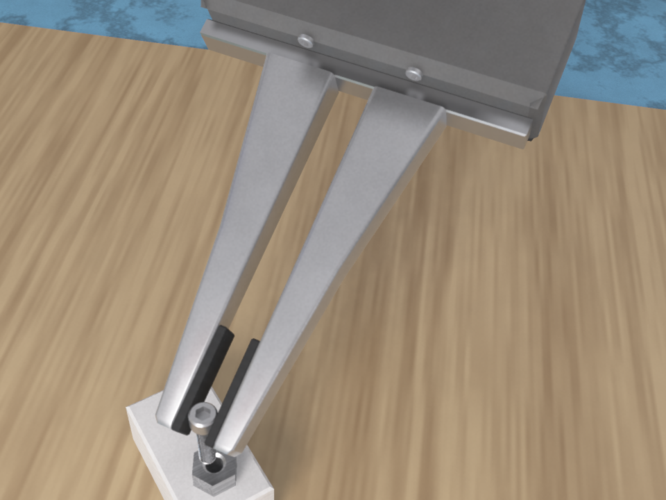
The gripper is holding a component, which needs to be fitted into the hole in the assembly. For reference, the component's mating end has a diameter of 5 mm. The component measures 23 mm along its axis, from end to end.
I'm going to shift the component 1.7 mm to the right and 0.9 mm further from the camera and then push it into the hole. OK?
Yes. It's already straight, so go ahead.
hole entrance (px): [214, 463]
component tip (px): [207, 456]
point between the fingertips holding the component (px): [195, 440]
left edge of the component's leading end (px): [199, 458]
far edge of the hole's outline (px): [213, 455]
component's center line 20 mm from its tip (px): [203, 419]
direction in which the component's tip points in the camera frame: [-0.06, 0.68, 0.73]
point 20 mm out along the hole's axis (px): [210, 427]
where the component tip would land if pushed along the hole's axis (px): [208, 467]
